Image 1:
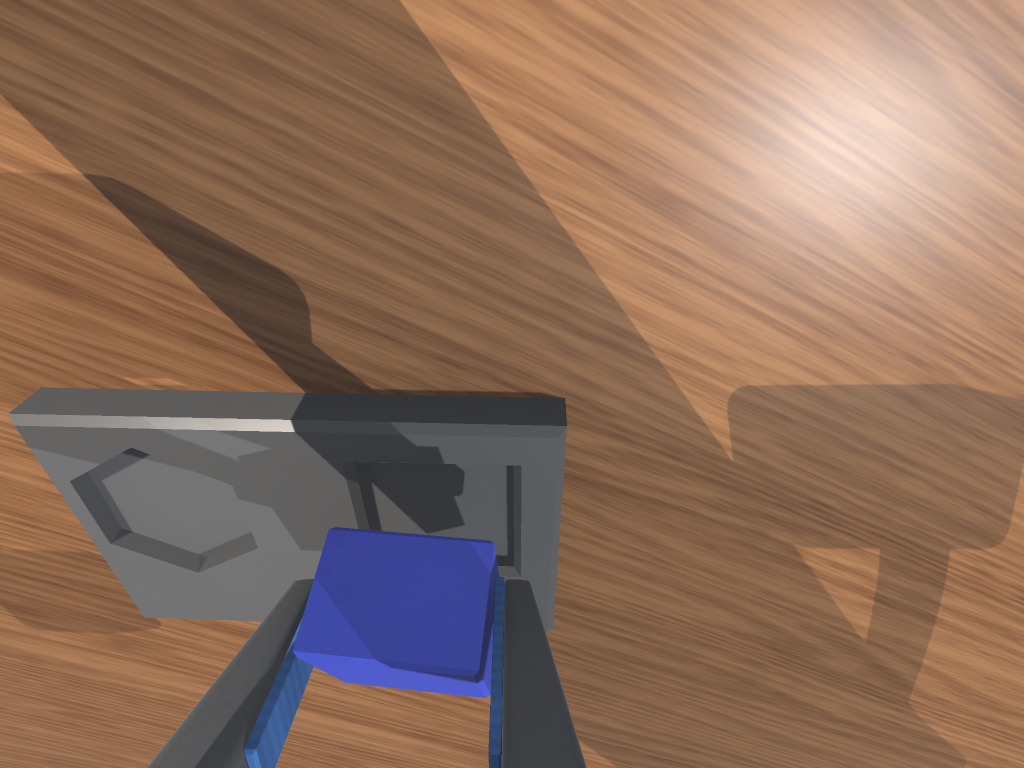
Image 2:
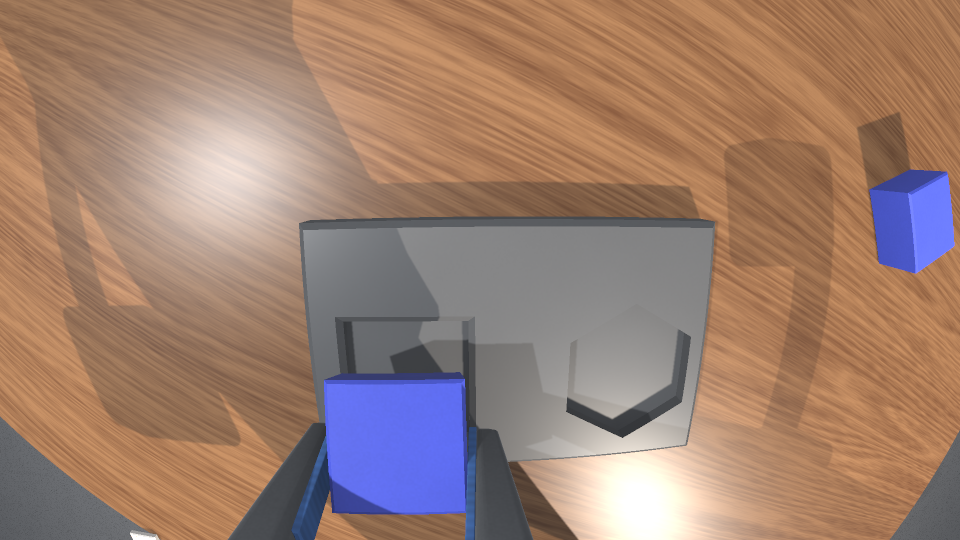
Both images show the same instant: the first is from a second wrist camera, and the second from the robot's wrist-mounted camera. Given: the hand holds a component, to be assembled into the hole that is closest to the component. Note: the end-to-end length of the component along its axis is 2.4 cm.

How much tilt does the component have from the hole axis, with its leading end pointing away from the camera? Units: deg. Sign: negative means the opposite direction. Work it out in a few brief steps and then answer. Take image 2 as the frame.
Leading end at [402, 430]
20 mm back along its center line: [397, 446]
If it were straight, that would be at [394, 470]
The difference has a component of 21.7 px toward the camera
At about 3.25 px/mm, that's 21.7 / 3.25 = 6.7 mm
Its rear end leans asin(6.7 / 20) = 20° that way, so its leading end points away from the camera
Final answer: 20
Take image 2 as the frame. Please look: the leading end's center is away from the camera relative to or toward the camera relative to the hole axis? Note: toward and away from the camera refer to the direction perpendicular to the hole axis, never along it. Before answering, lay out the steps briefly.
Image 2: leading end at [402, 430], hole at [407, 382]
Image 1: leading end at [424, 559], hole at [438, 523]
Let g be the gap along the axis, d the offset away from image 2's camera, and s the offset to the right in image 2
s ≈ 2.2 mm
In image 2 it looks 14.0 mm out along the axis: 0.43 g + 0.9 d - 0.02 s = 14.0
In image 1 it looks 8.0 mm out along the axis: 0.77 g - 0.64 d - 0.04 s = 8.0
Solving: g = 16.8 mm, d = 7.6 mm
Final answer: away
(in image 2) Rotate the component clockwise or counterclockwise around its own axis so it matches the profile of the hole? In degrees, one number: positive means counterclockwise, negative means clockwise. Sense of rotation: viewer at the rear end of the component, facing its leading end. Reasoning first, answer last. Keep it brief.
Across its leading end, its midline runs from [348, 430] to [458, 429]
Matched to the hole, that would run from [348, 430] to [458, 429]
So it's rolled about 0°
Final answer: 0
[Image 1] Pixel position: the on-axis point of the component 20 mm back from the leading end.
[406, 656]
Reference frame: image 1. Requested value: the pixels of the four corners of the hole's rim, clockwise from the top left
[351, 467], [513, 471], [513, 572], [375, 568]
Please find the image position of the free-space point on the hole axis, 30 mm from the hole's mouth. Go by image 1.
[417, 634]
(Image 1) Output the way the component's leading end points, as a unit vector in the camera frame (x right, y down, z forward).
[0.10, -0.81, 0.57]
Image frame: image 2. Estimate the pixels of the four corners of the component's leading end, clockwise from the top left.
[345, 376], [456, 375], [460, 481], [351, 482]
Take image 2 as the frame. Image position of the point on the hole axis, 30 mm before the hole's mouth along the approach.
[394, 430]
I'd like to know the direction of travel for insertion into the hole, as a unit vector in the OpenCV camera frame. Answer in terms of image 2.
[-0.04, -0.19, 0.98]
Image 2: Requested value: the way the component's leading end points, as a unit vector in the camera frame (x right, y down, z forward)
[-0.10, 0.15, 0.98]
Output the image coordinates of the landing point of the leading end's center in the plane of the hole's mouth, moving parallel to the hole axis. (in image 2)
[408, 404]
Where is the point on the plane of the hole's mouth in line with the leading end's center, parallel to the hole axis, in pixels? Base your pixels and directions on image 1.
[435, 502]
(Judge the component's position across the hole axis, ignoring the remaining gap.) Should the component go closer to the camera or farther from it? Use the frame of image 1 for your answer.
Farther
